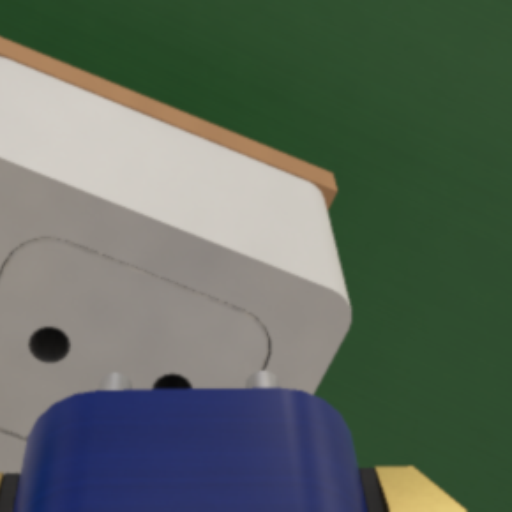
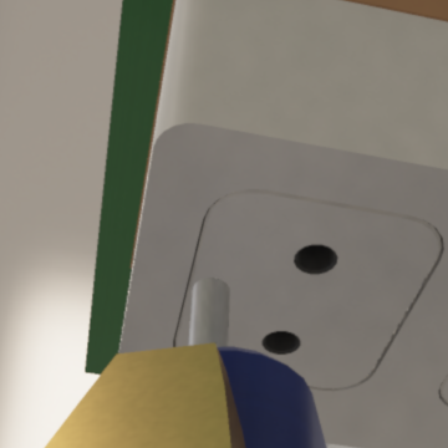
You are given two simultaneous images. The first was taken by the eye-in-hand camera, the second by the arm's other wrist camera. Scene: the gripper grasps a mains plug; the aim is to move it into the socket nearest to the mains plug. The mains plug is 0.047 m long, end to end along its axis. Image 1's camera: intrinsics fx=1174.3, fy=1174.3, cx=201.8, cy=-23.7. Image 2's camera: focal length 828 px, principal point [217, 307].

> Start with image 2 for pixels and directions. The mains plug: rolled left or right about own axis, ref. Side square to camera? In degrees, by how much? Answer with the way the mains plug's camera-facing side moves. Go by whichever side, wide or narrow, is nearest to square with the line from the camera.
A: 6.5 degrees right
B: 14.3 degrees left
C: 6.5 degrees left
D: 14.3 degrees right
B
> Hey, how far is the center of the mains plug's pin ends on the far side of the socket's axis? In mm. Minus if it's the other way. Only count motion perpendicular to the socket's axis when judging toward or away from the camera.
-9.5
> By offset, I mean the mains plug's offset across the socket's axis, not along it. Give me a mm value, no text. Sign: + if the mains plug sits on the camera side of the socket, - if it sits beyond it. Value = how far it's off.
9.5
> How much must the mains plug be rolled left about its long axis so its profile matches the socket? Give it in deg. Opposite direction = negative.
-24.3
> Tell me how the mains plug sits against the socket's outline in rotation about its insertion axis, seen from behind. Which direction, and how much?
Counterclockwise, 24.3 degrees
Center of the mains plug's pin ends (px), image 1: [189, 383]
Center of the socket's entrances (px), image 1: [111, 368]
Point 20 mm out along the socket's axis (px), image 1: [101, 462]
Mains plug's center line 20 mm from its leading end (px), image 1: [189, 492]
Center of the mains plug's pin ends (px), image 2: [229, 337]
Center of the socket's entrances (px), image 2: [297, 303]
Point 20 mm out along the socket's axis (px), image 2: [299, 422]
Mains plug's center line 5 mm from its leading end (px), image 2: [228, 369]
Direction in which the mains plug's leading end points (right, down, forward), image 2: [0.04, -0.76, 0.65]
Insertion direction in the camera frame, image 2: [0.05, -0.76, 0.64]
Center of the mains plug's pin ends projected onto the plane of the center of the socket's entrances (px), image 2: [233, 257]
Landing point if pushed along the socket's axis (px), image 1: [189, 324]
